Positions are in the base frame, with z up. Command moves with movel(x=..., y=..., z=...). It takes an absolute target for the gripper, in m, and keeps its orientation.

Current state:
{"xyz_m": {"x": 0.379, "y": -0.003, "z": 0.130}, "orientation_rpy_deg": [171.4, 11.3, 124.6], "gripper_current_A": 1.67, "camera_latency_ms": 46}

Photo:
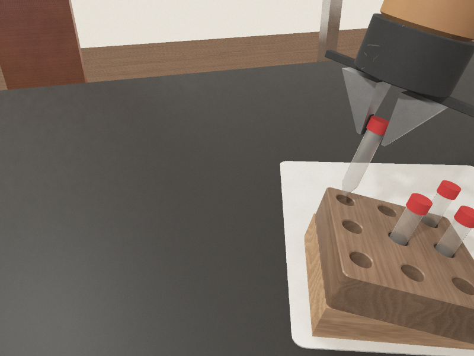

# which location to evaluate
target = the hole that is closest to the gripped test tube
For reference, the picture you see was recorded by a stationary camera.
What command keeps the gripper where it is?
movel(x=0.379, y=-0.003, z=0.130)
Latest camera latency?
46 ms
